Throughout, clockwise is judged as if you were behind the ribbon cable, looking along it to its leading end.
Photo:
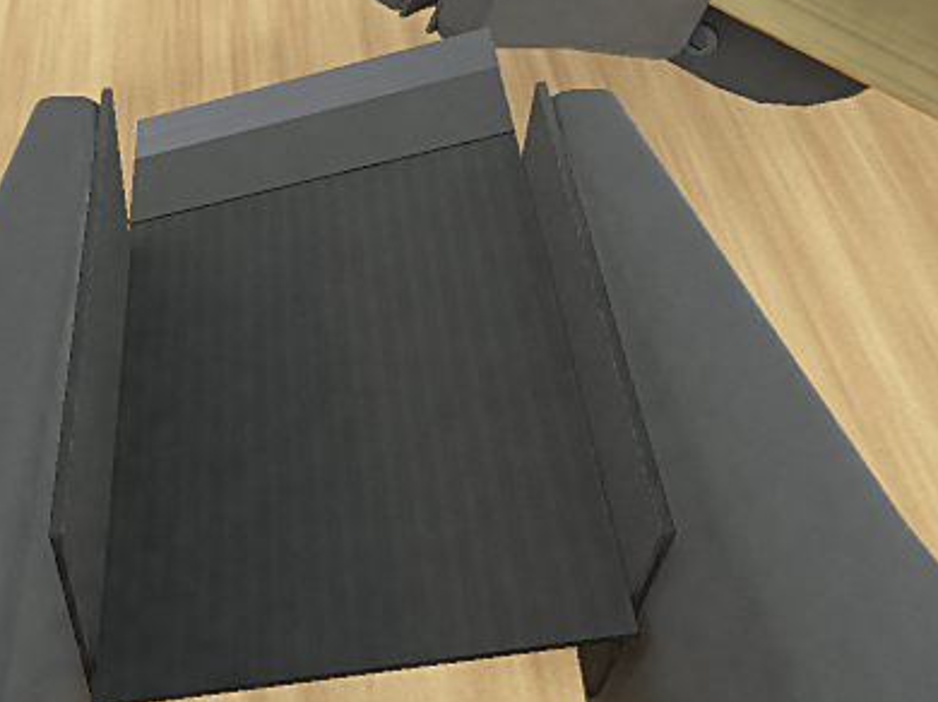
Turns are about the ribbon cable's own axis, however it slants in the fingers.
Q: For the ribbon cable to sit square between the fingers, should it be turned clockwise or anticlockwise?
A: Clockwise

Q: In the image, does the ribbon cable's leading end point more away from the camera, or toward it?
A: Away

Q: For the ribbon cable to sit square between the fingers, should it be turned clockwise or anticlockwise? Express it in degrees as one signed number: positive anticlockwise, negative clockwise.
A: -19
